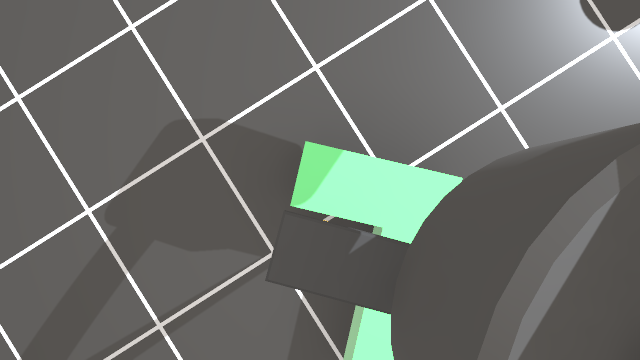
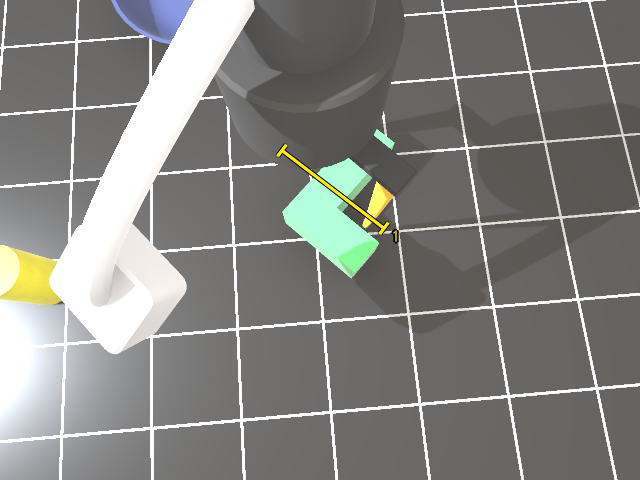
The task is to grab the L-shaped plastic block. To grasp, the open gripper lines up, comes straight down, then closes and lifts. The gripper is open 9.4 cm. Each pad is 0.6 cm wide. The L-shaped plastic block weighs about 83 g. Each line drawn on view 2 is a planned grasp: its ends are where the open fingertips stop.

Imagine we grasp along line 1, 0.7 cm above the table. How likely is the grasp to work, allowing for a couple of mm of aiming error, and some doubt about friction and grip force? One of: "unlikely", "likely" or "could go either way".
likely
